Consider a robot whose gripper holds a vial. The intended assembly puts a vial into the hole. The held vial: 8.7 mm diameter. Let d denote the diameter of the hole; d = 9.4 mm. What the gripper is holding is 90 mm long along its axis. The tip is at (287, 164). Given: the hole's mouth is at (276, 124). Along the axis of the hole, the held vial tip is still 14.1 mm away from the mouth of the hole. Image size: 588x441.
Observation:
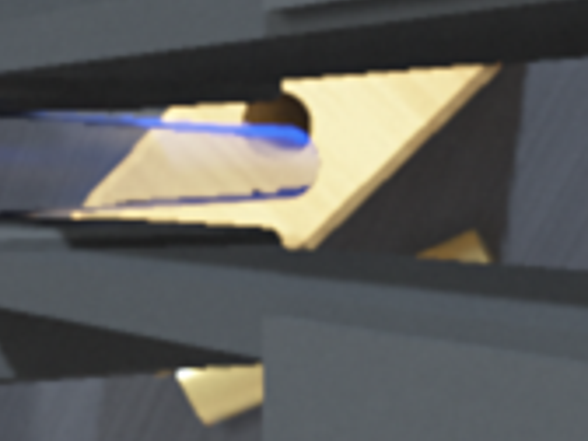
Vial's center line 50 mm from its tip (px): (94, 164)
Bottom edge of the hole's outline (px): (275, 160)
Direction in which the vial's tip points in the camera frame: [0.53, 0.00, 0.85]
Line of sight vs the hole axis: 14°
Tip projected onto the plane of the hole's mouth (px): (309, 146)

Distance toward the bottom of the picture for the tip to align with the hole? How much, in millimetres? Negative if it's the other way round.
-2.5

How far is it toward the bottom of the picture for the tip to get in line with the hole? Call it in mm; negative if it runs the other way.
-2.5

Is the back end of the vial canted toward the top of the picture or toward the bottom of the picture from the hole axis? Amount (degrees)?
Up, 9°
